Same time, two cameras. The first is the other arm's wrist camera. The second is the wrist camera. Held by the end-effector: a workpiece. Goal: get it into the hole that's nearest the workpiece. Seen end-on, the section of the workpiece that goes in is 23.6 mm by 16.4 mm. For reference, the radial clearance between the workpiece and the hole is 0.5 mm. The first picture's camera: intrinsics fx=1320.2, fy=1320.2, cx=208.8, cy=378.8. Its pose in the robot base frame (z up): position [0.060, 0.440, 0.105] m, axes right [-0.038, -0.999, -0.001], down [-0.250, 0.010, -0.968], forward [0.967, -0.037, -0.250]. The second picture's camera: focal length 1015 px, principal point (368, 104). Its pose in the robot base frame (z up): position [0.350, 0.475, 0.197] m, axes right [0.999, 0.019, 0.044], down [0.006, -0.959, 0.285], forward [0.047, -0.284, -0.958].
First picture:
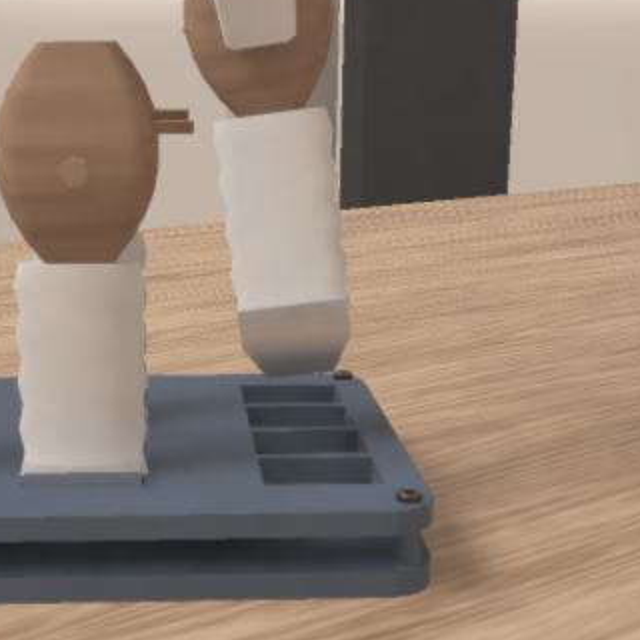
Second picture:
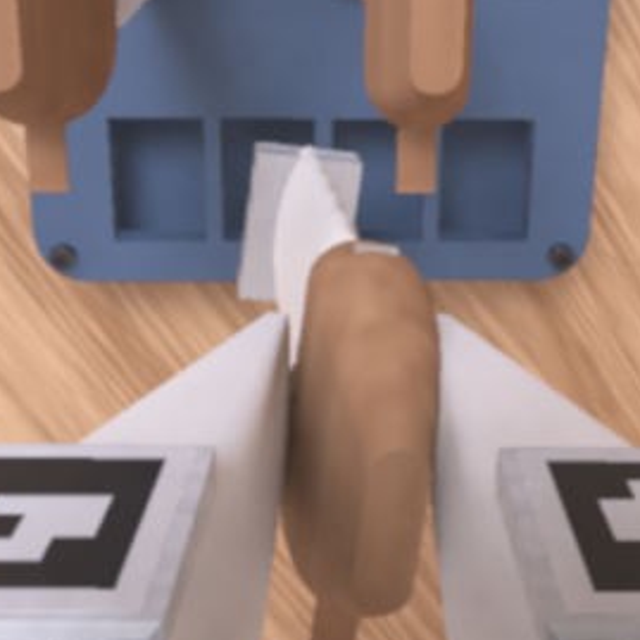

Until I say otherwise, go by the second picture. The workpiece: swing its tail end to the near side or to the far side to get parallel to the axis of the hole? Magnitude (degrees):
8 degrees to the far side
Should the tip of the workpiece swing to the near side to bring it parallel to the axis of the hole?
Yes
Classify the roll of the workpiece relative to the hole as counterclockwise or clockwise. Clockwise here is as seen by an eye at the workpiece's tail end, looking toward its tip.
Clockwise
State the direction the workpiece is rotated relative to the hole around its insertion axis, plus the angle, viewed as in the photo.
clockwise, 8°
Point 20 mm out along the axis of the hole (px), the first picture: (310, 354)
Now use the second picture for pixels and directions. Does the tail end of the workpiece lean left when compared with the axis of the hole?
No
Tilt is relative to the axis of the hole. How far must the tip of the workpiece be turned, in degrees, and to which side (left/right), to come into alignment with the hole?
5 degrees, right
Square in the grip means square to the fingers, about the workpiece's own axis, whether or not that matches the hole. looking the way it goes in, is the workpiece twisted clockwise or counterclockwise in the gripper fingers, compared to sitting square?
clockwise
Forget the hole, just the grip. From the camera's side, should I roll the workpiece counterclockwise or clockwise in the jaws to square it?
counterclockwise
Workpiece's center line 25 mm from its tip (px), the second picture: (305, 248)
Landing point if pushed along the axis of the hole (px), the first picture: (300, 435)
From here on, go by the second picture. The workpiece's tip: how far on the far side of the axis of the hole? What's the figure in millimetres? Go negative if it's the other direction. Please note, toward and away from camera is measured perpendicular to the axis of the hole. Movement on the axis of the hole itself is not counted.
-1.7
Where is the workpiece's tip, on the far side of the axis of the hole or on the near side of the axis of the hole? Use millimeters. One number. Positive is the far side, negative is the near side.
-1.7
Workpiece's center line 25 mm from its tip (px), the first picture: (288, 260)
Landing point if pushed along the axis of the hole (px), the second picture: (295, 174)
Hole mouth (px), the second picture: (268, 181)
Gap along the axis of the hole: 14.9 mm
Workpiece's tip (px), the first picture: (301, 371)
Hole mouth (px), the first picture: (308, 441)
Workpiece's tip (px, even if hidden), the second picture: (292, 205)
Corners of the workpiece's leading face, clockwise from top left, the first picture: (270, 371), (334, 364), (334, 371), (267, 378)
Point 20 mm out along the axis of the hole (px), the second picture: (262, 223)
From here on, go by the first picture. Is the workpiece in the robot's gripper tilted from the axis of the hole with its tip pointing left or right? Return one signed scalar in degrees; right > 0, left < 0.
8
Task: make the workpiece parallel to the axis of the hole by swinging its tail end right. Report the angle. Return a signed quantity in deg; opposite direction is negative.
8
